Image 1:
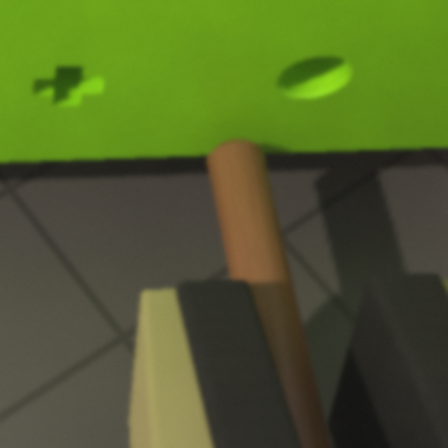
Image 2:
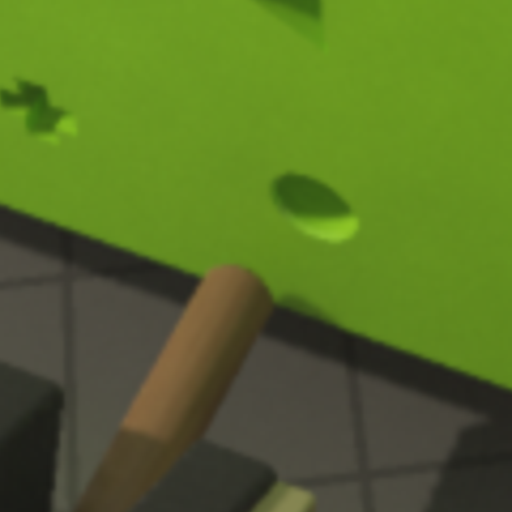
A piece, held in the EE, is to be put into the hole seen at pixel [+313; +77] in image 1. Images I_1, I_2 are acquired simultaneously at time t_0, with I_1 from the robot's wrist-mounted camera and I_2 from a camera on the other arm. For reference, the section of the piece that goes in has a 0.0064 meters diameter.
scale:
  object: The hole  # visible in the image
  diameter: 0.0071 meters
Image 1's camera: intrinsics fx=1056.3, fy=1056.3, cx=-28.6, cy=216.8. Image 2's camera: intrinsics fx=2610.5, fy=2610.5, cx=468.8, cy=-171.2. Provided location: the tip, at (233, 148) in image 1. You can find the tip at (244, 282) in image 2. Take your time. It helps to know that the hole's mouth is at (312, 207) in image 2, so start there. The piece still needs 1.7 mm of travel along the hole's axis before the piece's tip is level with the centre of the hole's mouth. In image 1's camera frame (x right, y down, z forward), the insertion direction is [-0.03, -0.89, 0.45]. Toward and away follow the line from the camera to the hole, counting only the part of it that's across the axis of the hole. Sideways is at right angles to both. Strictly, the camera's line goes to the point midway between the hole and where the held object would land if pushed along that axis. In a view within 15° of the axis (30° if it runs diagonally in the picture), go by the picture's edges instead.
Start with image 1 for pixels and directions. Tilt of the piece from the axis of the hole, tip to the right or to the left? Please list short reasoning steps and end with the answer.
Tip at (233, 148)
30 mm back along its center line: (287, 399)
If it were straight, that would be at (273, 399)
The difference has a component of 13.9 px to the right
At about 10.02 px/mm, that's 13.9 / 10.02 = 1.4 mm
Its rear end leans asin(1.4 / 30) = 3° that way, so its tip points to the left
=> left

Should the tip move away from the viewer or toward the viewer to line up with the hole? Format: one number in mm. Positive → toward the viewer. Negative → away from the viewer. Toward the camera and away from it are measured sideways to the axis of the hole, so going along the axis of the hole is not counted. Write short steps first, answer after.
Image 1: tip at (233, 148), hole at (313, 77)
Image 2: tip at (244, 282), hole at (312, 207)
Let g be the gap along the axis, d the offset away from image 1's camera, and s the offset to the right in image 1
s ≈ -9.8 mm
In image 1 it looks 5.9 mm out along the axis: 0.85 g + 0.53 d + 0.03 s = 5.9
In image 2 it looks -1.6 mm across the axis (right is positive): 0.65 d + 0.76 s = -1.6
Solving: g = 1.7 mm, d = 9.0 mm
=> 9.0

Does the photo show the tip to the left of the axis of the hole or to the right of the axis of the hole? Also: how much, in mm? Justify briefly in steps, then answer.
Tip at (233, 148), hole at (313, 77)
Gap along the axis ≈ 1.7 mm
Pushed straight in, it lands at (231, 136)
Its miss has a component of 91.7 px to the left
Scale that way ≈ 9.34 px/mm
Offset = 91.7 / 9.34 = 9.8 mm
=> left, 9.8 mm

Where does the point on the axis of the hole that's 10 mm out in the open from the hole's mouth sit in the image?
(330, 159)

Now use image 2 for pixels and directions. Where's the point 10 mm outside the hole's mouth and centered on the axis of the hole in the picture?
(256, 299)

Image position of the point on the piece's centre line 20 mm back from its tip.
(139, 473)

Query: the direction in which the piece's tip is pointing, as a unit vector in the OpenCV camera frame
[0.36, -0.65, 0.67]

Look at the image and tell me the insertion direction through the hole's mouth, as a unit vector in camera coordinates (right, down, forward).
[0.41, -0.64, 0.65]

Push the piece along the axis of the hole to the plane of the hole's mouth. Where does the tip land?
(253, 267)
